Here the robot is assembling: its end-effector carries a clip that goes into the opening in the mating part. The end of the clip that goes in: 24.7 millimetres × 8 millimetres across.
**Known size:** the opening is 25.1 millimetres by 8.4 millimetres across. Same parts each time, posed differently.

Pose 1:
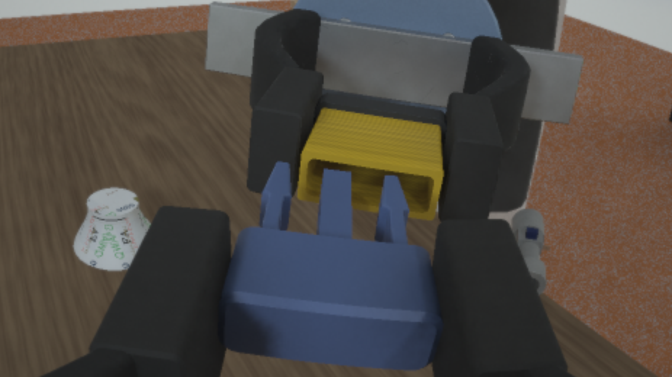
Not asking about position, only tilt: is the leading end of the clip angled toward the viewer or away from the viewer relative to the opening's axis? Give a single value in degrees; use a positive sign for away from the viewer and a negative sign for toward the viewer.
0

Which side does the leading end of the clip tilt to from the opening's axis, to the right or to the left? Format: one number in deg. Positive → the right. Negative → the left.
-7

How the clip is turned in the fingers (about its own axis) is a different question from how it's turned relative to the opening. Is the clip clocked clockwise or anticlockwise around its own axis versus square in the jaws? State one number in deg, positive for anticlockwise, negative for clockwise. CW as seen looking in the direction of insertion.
-5
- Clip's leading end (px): [334, 188]

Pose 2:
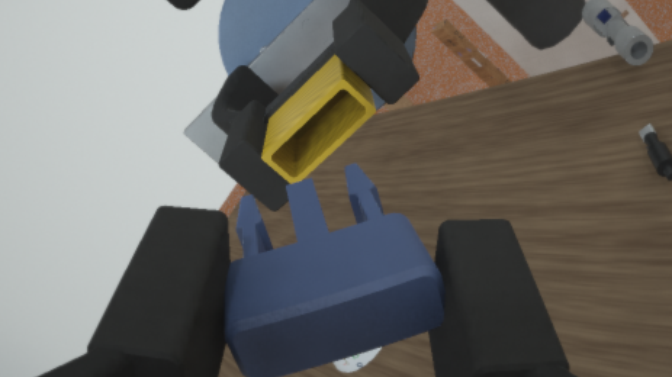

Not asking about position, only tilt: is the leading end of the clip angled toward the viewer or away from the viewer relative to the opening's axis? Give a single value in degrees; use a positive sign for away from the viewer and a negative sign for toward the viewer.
4

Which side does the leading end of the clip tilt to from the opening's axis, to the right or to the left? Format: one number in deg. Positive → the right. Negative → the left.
-7

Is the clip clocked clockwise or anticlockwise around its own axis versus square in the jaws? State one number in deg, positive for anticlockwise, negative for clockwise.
17
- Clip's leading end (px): [304, 199]

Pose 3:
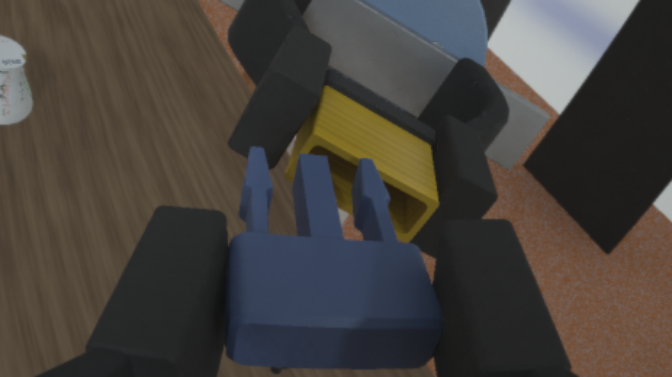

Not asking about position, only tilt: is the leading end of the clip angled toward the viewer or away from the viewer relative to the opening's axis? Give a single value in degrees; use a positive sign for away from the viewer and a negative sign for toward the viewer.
-6

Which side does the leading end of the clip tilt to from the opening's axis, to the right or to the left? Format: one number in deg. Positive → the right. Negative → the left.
-12

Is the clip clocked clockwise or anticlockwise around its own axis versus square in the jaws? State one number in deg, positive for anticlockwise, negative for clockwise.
-10
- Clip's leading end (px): [308, 171]

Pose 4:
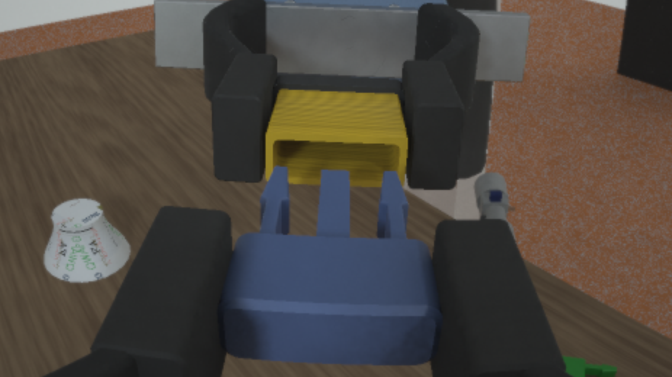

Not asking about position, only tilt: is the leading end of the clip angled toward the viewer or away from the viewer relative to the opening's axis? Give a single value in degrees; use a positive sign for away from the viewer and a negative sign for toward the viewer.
0

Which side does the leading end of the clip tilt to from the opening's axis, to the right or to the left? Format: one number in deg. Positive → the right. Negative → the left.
0

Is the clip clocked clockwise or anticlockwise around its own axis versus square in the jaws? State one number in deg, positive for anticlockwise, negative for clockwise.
0
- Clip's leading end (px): [334, 188]

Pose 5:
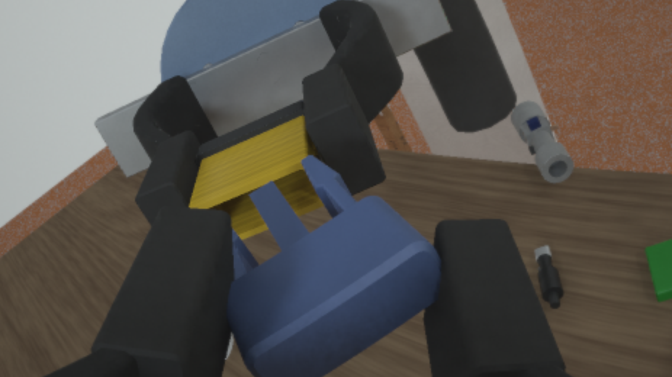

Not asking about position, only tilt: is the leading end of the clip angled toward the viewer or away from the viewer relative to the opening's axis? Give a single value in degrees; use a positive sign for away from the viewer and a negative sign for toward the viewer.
6

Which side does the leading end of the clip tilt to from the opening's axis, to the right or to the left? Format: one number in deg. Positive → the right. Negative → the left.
-16

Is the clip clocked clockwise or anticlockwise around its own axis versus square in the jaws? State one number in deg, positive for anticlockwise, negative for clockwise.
30
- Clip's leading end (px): [270, 202]

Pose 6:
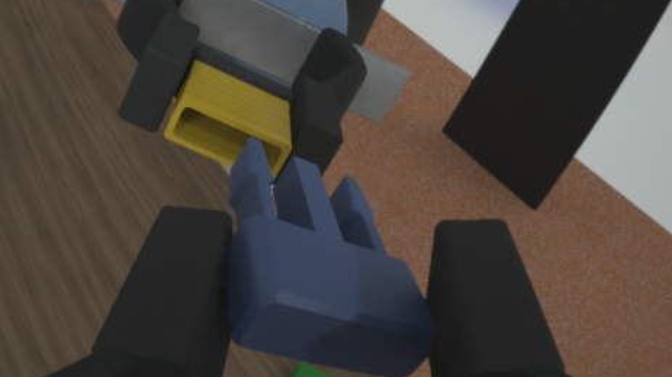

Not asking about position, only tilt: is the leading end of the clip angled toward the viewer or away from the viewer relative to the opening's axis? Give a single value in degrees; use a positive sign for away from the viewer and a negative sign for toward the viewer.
-3

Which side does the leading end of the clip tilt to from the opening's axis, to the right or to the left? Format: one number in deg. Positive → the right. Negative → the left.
-7

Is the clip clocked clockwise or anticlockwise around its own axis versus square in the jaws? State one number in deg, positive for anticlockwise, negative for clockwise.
-29
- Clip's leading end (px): [294, 175]

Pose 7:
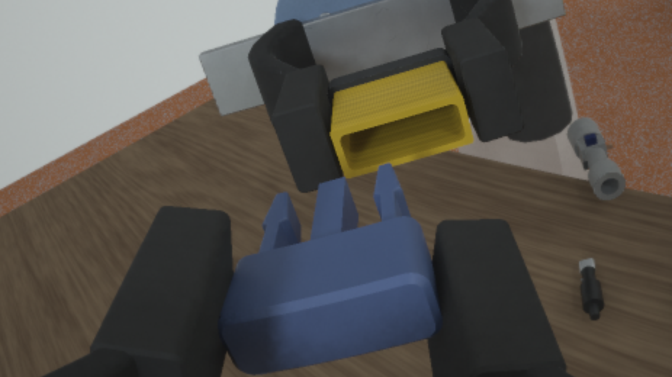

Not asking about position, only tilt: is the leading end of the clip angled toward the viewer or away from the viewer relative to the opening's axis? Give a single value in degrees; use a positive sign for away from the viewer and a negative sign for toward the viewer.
3

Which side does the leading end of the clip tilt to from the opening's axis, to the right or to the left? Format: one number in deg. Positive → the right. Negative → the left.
1

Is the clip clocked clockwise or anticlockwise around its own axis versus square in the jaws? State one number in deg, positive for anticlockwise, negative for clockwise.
20
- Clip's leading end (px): [338, 197]

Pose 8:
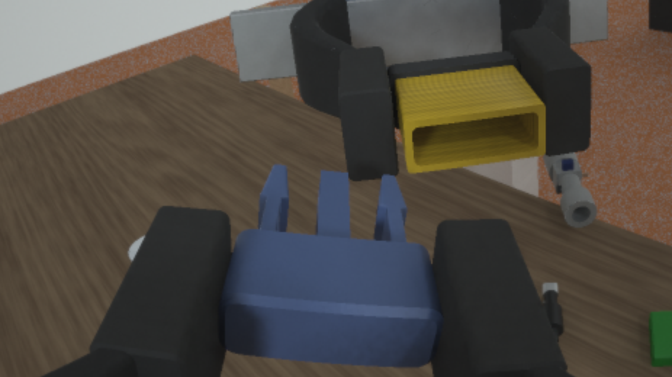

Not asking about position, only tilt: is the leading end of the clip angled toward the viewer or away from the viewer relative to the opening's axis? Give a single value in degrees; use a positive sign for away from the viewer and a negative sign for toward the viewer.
0

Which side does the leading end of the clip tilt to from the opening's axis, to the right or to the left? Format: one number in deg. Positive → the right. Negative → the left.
-1

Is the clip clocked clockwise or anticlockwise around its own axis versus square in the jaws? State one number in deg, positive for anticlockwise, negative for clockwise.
-4
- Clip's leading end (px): [332, 189]
